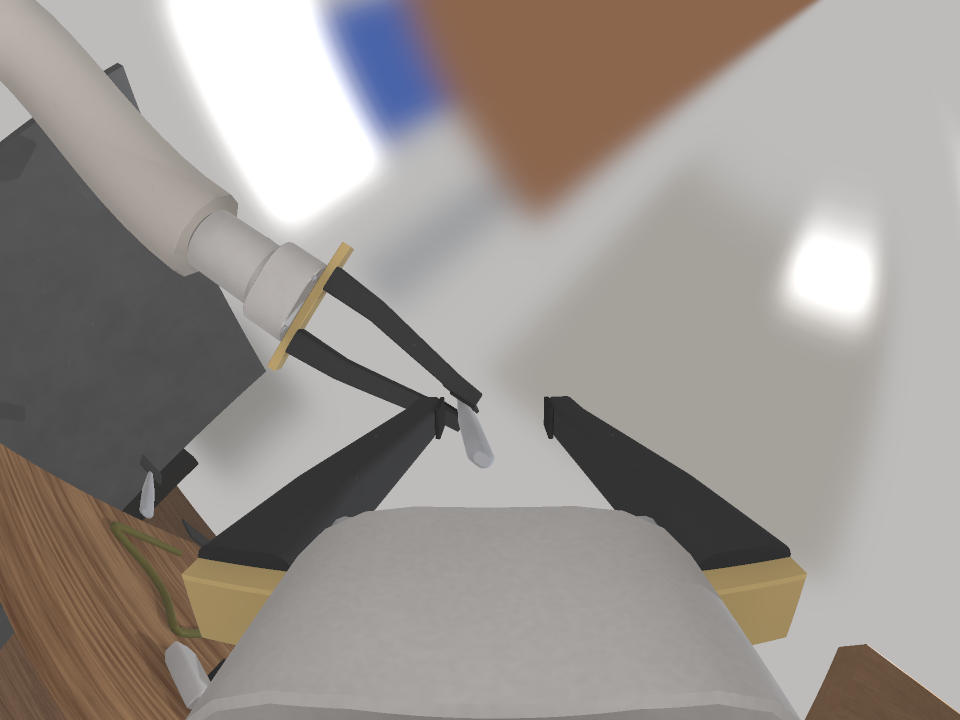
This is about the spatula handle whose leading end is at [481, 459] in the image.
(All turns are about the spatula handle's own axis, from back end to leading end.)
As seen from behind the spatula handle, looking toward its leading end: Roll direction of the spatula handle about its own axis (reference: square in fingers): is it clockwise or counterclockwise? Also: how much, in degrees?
Counterclockwise, 7.3 deg
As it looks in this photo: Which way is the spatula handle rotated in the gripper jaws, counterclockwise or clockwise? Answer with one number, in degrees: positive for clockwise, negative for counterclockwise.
7.3
